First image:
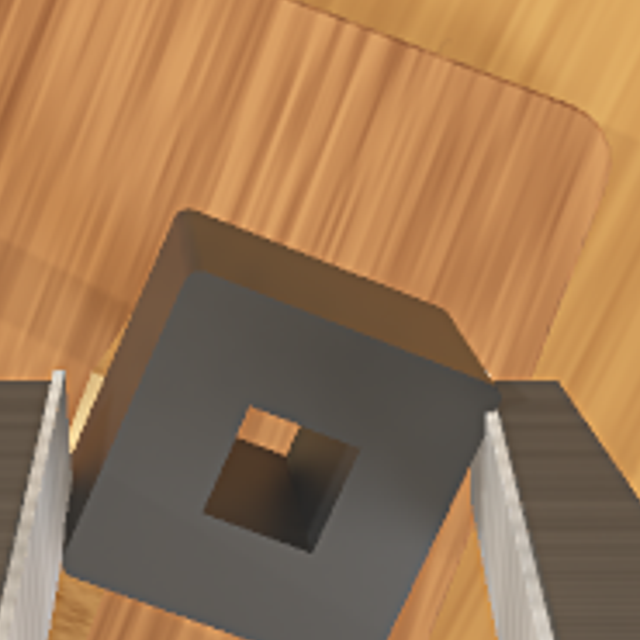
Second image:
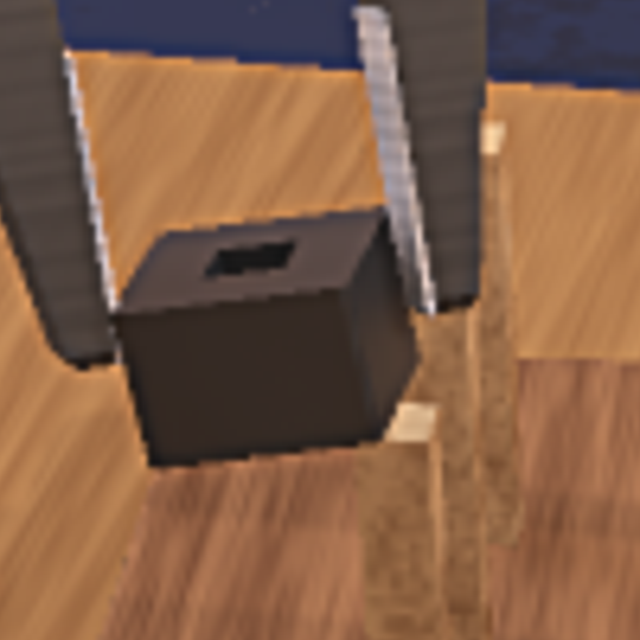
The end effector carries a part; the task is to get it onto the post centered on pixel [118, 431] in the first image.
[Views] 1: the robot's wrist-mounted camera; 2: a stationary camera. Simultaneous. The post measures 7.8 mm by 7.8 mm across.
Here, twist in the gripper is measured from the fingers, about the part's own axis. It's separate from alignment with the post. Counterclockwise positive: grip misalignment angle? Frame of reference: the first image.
-24°
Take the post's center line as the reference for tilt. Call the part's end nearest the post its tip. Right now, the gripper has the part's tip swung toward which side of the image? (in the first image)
Left
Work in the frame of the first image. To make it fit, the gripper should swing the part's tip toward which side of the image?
Right
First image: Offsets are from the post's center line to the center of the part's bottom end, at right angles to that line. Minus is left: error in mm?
12.1 mm
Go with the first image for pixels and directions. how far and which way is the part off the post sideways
12.1 mm right
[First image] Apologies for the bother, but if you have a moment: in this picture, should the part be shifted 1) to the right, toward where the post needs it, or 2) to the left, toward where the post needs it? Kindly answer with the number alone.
2
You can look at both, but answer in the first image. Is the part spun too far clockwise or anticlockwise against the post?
clockwise
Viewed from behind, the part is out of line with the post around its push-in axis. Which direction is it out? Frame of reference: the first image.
Clockwise
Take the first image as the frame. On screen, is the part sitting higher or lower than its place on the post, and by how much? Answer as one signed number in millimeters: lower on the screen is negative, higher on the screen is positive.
+4.7 mm
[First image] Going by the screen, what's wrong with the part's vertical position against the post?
It's high
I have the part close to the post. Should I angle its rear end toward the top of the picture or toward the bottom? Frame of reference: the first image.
Top
